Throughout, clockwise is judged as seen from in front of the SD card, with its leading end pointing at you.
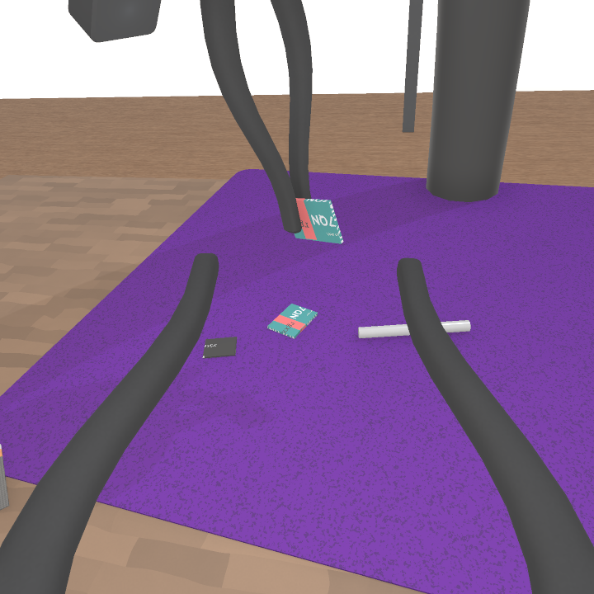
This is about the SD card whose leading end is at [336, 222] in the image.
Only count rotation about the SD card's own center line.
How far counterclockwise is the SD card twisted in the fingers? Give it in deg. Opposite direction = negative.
8.7
